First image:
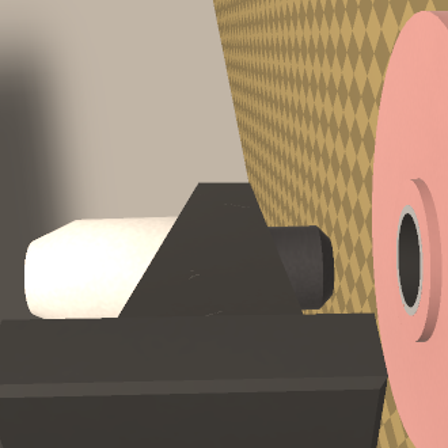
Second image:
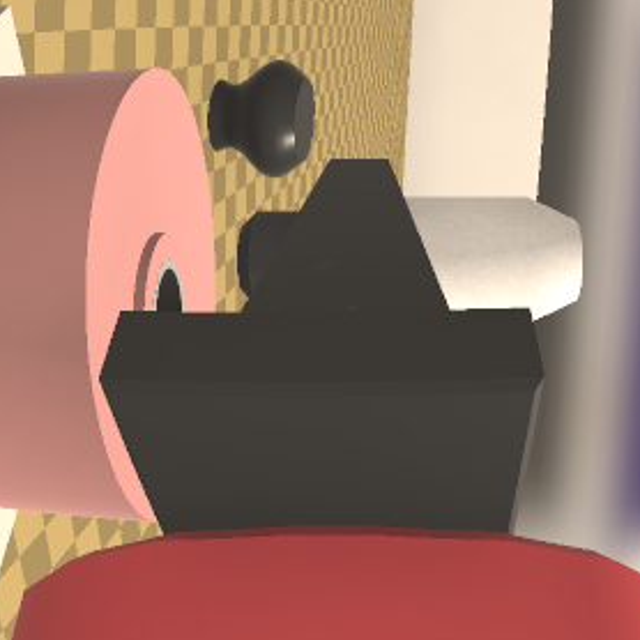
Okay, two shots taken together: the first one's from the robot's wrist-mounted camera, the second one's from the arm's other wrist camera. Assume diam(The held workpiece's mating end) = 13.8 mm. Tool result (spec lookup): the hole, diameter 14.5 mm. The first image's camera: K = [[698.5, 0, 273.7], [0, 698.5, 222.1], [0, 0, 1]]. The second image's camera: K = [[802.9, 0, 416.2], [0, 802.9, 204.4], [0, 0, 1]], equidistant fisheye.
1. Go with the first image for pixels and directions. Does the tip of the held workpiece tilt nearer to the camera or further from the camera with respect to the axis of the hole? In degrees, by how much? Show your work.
Tip at [329, 266]
30 mm back along its center line: [146, 273]
If it were straight, that would be at [147, 270]
The difference has a component of 0.5 px nearer to the camera
At about 0.84 px/mm, that's 0.5 / 0.84 = 0.6 mm
Its rear end leans asin(0.6 / 30) = 1° that way, so its tip points further from the camera
=> 1° further
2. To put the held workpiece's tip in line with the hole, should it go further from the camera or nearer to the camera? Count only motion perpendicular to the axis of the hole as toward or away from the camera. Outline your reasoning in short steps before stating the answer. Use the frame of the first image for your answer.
The first image: tip at [329, 266], hole at [408, 260]
The second image: tip at [243, 258], hole at [169, 317]
Let g be the gap along the axis, d the offset away from the first image's camera, and s the offset downward in the first image
s ≈ 0.8 mm
In the first image it looks 12.8 mm out along the axis: 0.97 g + 0.23 d = 12.8
In the second image it looks -8.7 mm across the axis (down is positive): -1.0 d - 0.1 s = -8.7
Solving: g = 11.2 mm, d = 8.6 mm
=> Nearer
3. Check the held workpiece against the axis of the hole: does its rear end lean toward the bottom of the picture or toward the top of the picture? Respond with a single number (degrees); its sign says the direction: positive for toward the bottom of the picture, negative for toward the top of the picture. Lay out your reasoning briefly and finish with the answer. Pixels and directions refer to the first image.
Tip at [329, 266]
30 mm back along its center line: [146, 273]
If it were straight, that would be at [147, 270]
The difference has a component of 2.9 px toward the bottom of the picture
At about 6.15 px/mm, that's 2.9 / 6.15 = 0.5 mm
Its rear end leans asin(0.5 / 30) = 1° that way, so its tip points toward the top of the picture
=> 1
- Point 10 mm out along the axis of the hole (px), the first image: [344, 261]
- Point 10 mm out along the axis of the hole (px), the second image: [236, 318]
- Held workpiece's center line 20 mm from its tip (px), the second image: [381, 260]
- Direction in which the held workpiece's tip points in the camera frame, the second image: [-1.00, -0.01, -0.01]
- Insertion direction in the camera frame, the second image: [-1.00, 0.01, -0.03]
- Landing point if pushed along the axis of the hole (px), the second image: [170, 258]
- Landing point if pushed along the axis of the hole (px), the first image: [396, 265]
